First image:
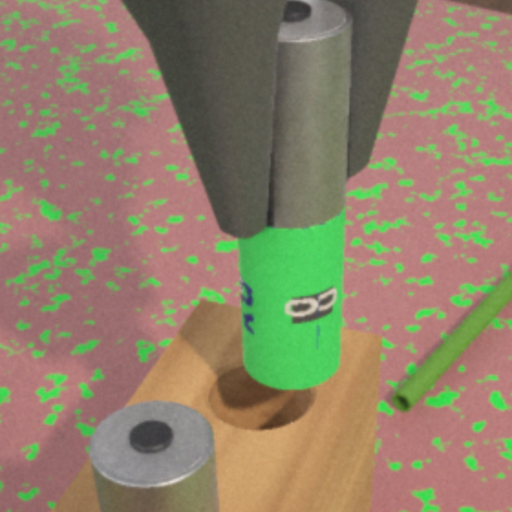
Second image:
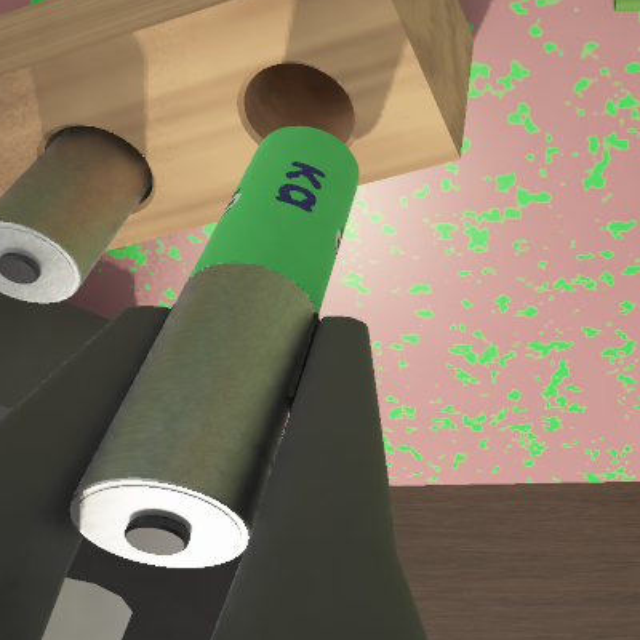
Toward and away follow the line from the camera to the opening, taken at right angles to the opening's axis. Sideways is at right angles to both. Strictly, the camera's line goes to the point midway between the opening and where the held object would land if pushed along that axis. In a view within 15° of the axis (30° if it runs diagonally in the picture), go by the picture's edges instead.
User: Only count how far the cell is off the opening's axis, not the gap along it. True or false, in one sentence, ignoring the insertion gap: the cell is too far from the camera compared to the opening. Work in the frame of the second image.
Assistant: True, it is too far from the camera.

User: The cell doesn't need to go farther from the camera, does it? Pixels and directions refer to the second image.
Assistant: No, it doesn't.

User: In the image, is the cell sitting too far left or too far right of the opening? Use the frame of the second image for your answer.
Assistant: Right

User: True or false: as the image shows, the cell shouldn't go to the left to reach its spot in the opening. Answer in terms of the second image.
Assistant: False

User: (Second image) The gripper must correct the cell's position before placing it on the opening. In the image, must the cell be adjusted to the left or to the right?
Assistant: To the left
